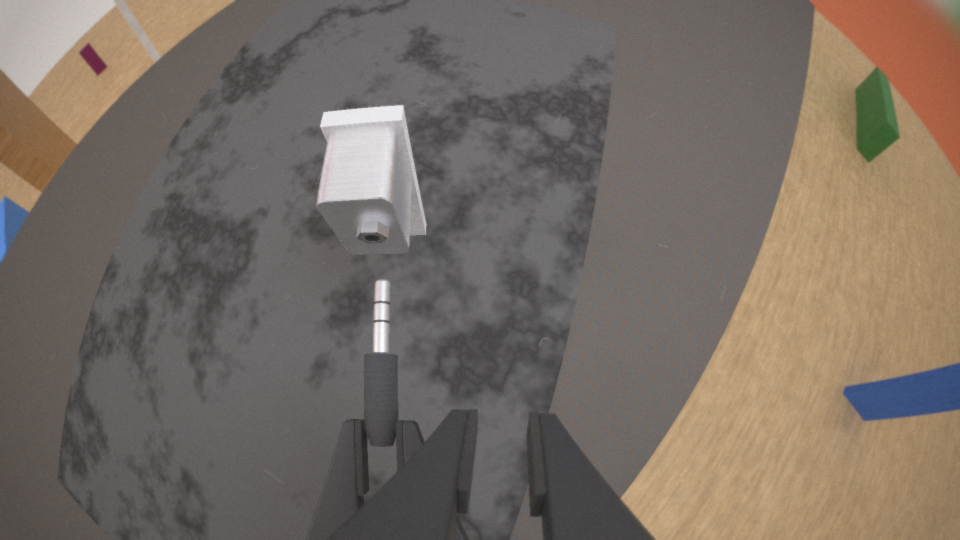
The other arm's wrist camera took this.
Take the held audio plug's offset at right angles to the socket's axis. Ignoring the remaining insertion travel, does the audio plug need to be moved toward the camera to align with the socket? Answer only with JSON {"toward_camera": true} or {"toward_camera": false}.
{"toward_camera": false}

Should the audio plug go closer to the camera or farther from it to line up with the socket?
Farther

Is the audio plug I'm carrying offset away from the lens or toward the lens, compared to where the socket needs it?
It's offset toward the lens.

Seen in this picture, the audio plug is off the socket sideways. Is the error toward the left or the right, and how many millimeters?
Toward the right, 5.4 mm

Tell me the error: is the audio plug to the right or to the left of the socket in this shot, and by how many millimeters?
To the right, 5.4 millimeters

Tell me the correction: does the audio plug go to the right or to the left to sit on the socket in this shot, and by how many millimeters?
To the left, 5.4 millimeters
